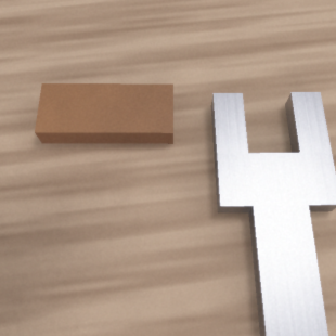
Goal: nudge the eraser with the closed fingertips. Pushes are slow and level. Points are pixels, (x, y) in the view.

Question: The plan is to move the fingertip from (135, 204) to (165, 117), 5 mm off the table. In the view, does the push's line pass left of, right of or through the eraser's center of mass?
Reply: Right of it

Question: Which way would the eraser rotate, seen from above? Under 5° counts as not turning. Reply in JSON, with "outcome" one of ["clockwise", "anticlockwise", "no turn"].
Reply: {"outcome": "anticlockwise"}
